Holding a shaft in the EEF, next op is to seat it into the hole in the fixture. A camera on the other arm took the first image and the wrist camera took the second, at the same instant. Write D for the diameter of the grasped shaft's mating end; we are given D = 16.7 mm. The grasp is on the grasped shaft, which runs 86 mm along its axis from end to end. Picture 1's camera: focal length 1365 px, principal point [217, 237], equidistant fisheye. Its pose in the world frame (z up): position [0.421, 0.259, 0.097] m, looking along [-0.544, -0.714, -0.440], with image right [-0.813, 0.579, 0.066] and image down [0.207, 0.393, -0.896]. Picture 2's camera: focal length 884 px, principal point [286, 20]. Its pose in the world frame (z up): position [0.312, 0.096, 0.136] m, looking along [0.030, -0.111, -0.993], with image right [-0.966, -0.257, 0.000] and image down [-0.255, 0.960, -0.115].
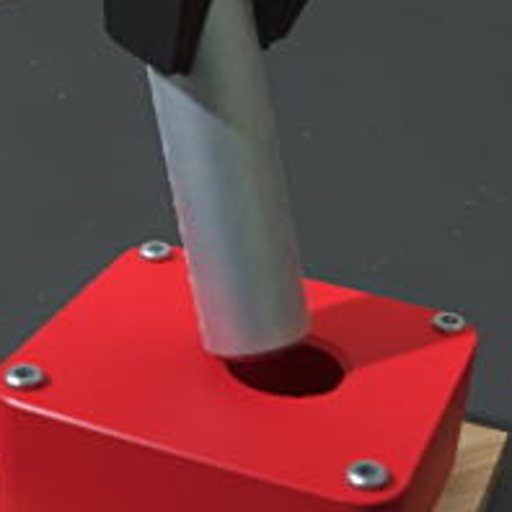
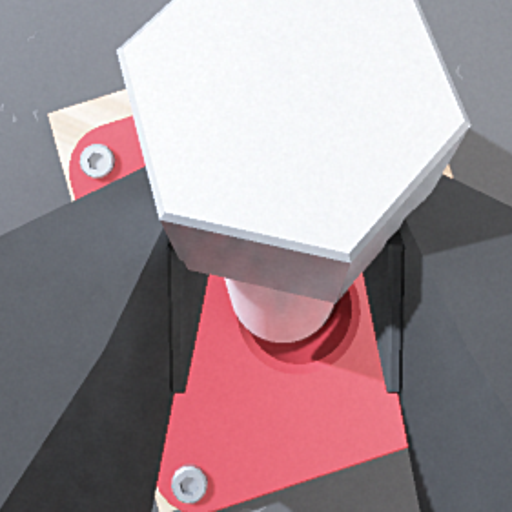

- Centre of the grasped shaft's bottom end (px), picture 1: [259, 345]
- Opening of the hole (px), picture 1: [288, 362]
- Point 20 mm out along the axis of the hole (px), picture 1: [300, 245]
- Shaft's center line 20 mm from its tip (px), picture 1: [235, 219]
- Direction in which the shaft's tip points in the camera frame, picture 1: [0.19, 0.96, 0.22]
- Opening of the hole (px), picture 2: [298, 310]
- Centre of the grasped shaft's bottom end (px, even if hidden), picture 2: [282, 288]
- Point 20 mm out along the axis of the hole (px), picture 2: [300, 340]
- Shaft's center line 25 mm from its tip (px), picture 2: [284, 256]
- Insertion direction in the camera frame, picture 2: [0.00, 0.12, 0.99]
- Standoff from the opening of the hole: 2.4 mm
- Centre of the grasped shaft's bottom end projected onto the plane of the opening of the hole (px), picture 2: [283, 285]
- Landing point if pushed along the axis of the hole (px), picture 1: [258, 358]

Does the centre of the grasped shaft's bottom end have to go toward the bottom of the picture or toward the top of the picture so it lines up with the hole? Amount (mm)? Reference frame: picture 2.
3.9 mm down

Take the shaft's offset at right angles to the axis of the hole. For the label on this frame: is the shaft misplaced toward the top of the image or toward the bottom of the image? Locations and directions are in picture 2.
Top

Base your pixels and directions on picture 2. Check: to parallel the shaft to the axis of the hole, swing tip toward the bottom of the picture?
No

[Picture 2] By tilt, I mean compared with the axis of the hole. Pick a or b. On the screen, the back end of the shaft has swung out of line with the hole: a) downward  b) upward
b

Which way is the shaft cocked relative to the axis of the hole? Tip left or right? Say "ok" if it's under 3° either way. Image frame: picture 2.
ok
